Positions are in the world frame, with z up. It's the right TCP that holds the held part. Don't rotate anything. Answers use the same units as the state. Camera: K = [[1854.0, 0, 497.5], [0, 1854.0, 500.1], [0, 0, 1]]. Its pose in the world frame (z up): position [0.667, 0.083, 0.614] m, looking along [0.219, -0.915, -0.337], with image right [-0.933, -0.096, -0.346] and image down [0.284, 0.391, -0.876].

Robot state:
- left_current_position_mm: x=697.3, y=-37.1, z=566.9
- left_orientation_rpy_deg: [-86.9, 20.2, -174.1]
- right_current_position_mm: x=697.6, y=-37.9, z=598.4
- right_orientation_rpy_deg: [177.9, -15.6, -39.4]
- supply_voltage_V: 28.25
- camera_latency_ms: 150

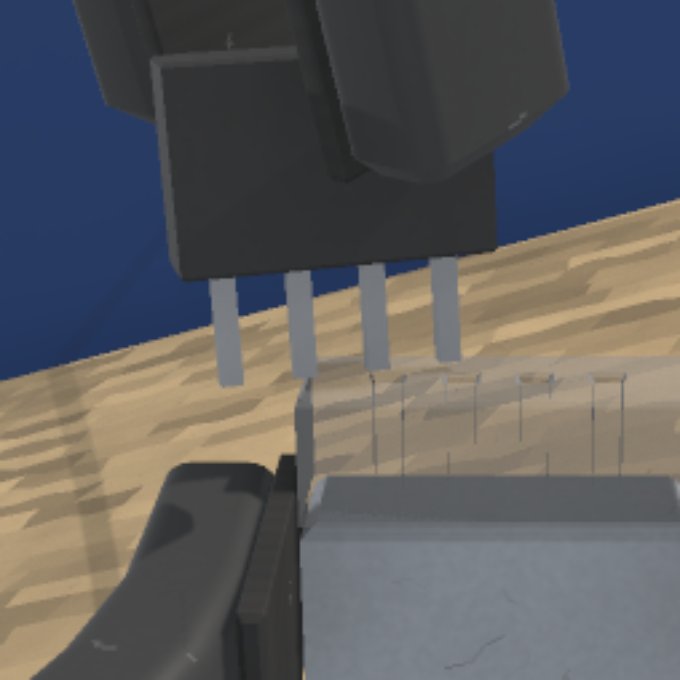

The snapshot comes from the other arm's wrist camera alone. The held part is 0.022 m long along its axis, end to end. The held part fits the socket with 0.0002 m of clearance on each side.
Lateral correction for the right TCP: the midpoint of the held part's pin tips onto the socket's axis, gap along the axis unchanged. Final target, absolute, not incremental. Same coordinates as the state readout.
x=687.5, y=-39.0, z=594.7

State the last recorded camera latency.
150 ms

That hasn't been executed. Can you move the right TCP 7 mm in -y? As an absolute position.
x=697.6, y=-44.9, z=598.4
